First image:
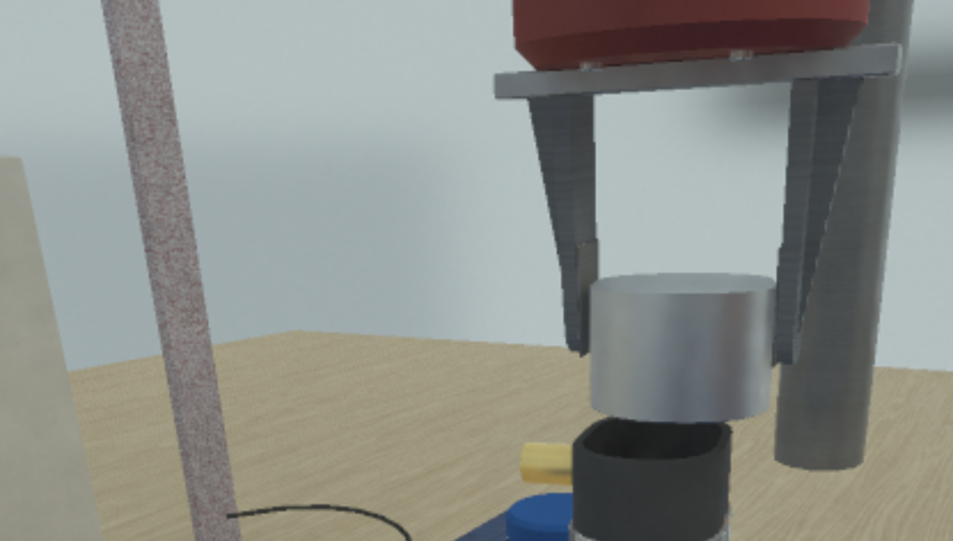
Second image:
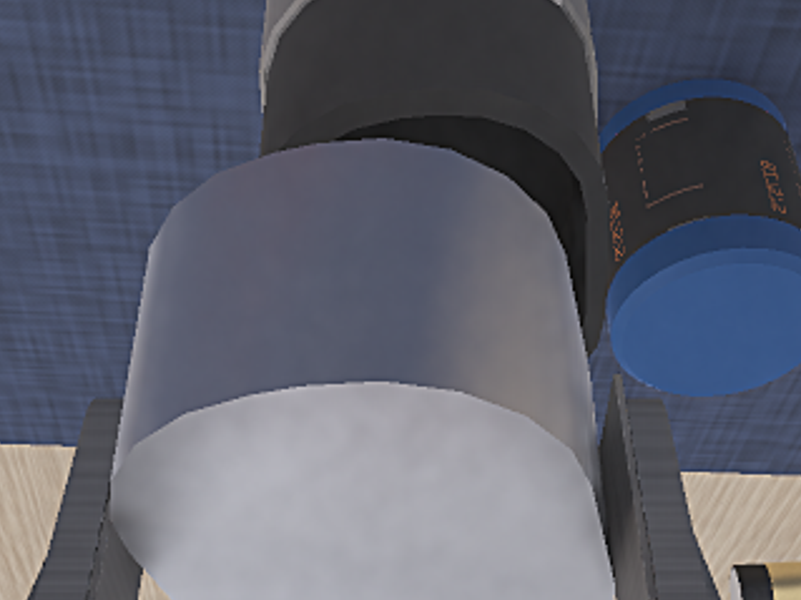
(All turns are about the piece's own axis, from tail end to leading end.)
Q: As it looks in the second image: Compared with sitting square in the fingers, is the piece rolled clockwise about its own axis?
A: No
